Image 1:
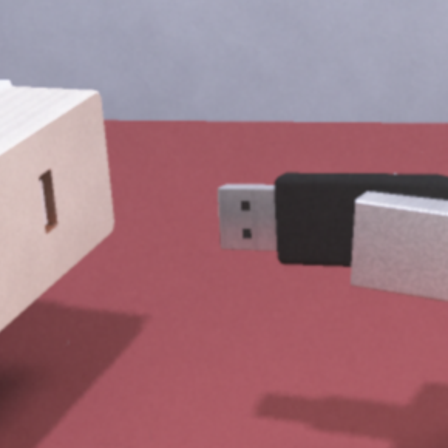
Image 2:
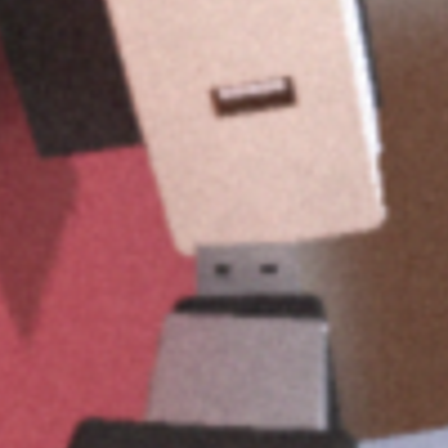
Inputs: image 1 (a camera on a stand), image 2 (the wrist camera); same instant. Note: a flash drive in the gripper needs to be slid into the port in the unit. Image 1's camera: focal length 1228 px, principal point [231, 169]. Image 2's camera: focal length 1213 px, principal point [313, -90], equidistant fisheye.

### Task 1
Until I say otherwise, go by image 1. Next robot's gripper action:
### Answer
Tilt the flash drive's tail end 3.3° down in the image, pivoting on its tip. Turn it 11.4° counterclockwise, as seen from its tail end. Move the flash drive 1.3 mm toward the camera. Then push it straight in.
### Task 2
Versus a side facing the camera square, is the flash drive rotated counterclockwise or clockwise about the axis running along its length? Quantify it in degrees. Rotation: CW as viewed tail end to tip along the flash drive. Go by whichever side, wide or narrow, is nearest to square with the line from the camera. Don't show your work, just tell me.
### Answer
Counterclockwise, 11.4°
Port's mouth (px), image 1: [48, 201]
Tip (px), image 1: [223, 216]
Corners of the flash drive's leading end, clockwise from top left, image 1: [216, 188], [225, 184], [229, 244], [220, 249]
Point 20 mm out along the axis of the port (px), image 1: [137, 209]
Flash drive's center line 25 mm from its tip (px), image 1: [347, 219]
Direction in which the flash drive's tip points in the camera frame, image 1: [-0.92, -0.01, 0.38]
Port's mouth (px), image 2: [253, 97]
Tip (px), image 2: [244, 256]
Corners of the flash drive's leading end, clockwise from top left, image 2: [194, 242], [293, 240], [293, 270], [195, 272]
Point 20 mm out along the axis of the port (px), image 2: [250, 170]
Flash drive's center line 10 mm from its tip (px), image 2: [247, 307]
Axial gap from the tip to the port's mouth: 37.5 mm
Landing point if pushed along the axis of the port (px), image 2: [250, 104]
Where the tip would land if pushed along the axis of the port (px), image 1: [51, 202]
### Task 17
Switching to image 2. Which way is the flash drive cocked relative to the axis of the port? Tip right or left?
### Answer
Left
